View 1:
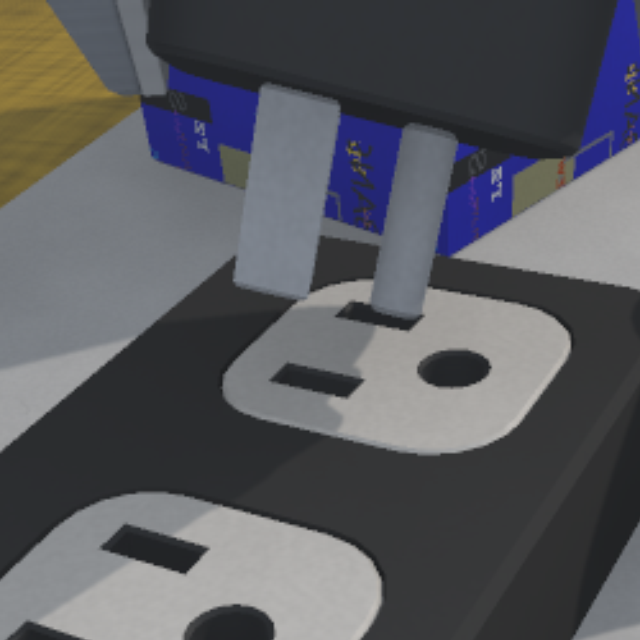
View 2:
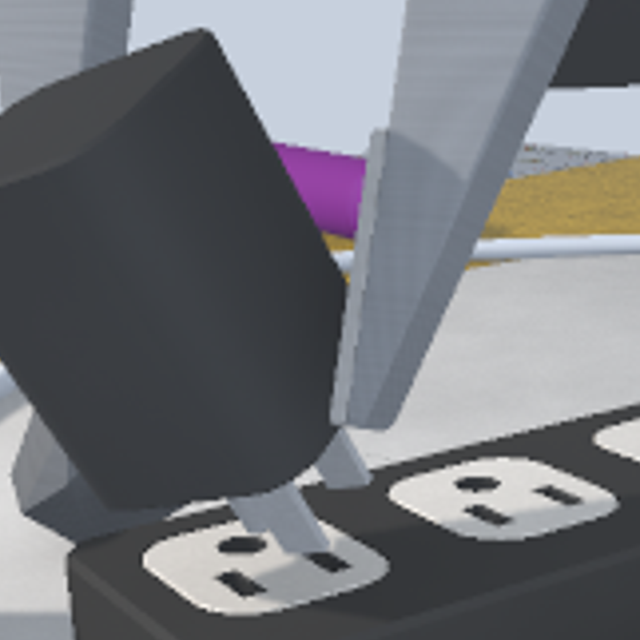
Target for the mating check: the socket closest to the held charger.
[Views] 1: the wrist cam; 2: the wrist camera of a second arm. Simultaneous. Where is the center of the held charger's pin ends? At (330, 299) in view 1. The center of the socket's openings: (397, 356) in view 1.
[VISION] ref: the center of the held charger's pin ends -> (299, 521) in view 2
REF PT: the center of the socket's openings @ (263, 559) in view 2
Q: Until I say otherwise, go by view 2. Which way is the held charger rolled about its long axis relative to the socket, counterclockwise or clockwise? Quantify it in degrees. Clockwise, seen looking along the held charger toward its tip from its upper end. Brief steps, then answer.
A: Across its tip, its midline runs from (275, 558) to (323, 485)
Matched to the socket, that would run from (258, 556) to (340, 487)
So it's rolled about 27° counterclockwise
Answer: counterclockwise, 27 degrees
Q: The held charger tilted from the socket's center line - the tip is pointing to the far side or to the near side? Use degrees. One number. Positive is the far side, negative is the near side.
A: +10
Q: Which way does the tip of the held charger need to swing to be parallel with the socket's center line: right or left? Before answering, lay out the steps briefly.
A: Tip at (299, 521)
50 mm back along its center line: (88, 180)
If it were straight, that would be at (278, 113)
The difference has a component of 191.4 px left
At about 8.96 px/mm, that's 191.4 / 8.96 = 21.4 mm
Its upper end leans asin(21.4 / 50) = 25° that way, so its tip points right
Answer: left
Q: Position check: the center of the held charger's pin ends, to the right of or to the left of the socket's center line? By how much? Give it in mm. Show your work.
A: Tip at (299, 521), socket at (263, 559)
Gap along the axis ≈ 6.1 mm
Pushed straight in, it lands at (301, 565)
Its miss has a component of 37.6 px right
Scale that way ≈ 7.69 px/mm
Offset = 37.6 / 7.69 = 4.9 mm
Answer: right, 4.9 mm
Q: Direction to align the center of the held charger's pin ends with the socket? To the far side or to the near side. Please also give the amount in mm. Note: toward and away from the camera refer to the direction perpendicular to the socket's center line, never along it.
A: far side, 2.9 mm
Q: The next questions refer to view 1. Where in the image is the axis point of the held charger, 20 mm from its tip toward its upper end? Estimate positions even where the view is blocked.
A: (376, 42)
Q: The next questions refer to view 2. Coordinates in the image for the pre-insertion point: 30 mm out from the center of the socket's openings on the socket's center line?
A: (249, 334)
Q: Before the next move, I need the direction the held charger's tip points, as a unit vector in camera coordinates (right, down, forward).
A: [0.44, 0.73, 0.52]
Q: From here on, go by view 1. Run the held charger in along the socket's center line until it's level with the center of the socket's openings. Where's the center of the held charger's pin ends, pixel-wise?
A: (337, 362)
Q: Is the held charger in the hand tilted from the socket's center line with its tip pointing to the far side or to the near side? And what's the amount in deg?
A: near side, 22 degrees
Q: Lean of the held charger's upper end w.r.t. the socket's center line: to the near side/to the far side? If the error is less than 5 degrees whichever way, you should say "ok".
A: far side
